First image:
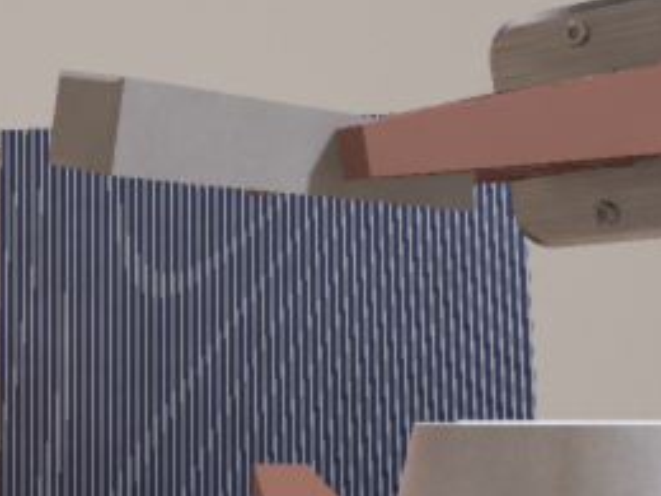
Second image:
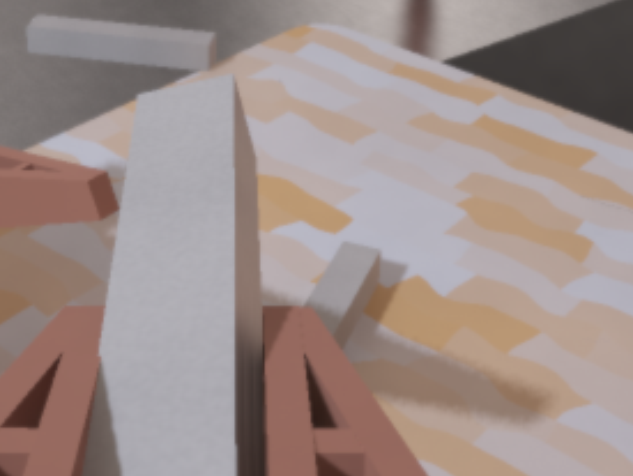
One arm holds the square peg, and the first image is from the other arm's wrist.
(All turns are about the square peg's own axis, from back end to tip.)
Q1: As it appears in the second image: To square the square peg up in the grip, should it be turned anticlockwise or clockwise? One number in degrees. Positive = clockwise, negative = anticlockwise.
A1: 13.9

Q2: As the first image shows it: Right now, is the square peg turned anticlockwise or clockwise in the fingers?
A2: Clockwise

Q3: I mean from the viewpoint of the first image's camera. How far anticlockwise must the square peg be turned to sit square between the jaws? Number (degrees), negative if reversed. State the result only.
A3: 13.9

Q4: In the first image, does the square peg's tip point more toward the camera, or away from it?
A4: Toward
